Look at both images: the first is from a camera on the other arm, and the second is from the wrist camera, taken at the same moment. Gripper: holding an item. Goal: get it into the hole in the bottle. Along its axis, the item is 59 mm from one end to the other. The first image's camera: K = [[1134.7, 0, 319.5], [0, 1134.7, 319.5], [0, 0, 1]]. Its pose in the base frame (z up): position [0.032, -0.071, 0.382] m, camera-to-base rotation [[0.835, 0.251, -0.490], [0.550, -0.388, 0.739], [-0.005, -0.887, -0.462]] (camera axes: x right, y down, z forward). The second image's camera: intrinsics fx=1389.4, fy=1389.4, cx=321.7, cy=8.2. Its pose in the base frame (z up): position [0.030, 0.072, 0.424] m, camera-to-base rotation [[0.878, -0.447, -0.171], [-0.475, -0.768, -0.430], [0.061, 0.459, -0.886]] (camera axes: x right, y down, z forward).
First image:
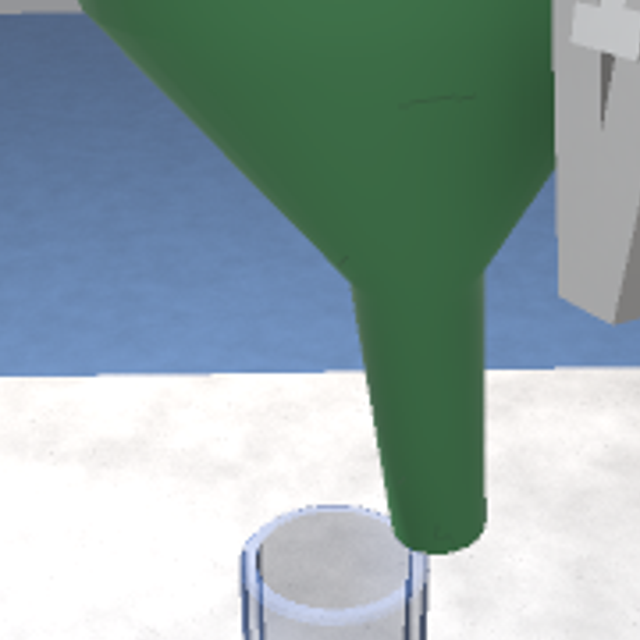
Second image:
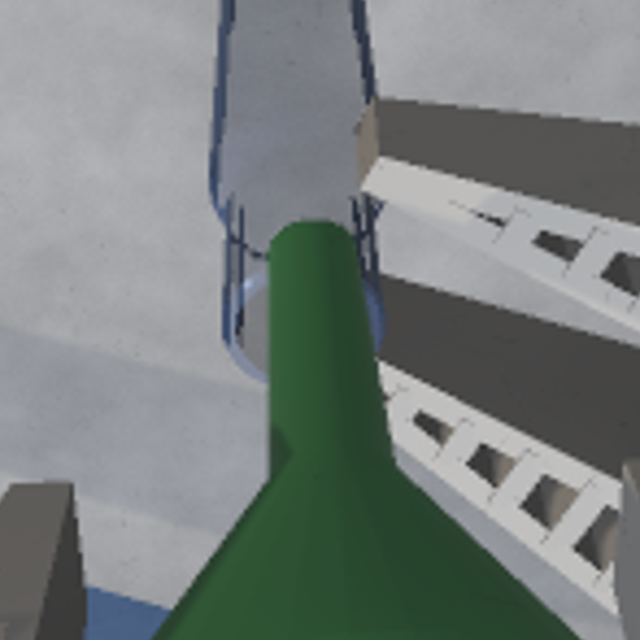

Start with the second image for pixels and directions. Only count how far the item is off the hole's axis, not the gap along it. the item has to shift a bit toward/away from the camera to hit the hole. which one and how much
away, 9.8 mm
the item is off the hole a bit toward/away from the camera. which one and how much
toward, 9.8 mm
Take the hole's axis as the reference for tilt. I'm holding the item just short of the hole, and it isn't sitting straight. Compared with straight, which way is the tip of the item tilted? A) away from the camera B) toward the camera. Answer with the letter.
B
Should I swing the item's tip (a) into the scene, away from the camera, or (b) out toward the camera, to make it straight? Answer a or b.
a
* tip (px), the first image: (438, 521)
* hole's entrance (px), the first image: (334, 557)
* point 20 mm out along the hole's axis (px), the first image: (333, 343)
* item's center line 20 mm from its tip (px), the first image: (421, 325)
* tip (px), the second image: (312, 251)
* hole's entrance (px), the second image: (303, 329)
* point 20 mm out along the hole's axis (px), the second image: (309, 487)
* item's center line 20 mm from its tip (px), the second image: (328, 429)
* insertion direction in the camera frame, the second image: [-0.03, -0.45, 0.89]
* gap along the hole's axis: 0.8 mm
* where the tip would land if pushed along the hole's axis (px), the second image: (312, 246)
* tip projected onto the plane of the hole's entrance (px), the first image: (438, 528)
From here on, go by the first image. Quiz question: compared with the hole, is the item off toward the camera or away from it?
Away from it
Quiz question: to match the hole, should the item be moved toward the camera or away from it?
Toward it
